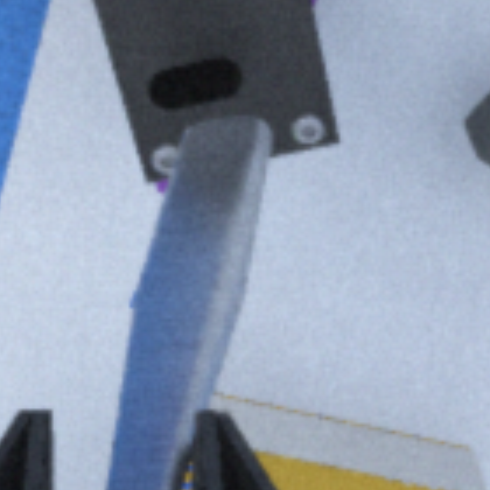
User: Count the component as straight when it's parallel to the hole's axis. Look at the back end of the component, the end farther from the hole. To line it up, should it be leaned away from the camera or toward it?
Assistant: Away

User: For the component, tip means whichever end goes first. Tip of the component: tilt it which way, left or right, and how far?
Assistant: 10° to the left

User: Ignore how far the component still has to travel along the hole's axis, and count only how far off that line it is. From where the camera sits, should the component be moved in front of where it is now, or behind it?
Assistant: in front

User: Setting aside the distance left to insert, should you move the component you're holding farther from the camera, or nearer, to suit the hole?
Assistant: Nearer

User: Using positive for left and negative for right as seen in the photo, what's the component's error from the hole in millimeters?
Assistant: -5.2 mm
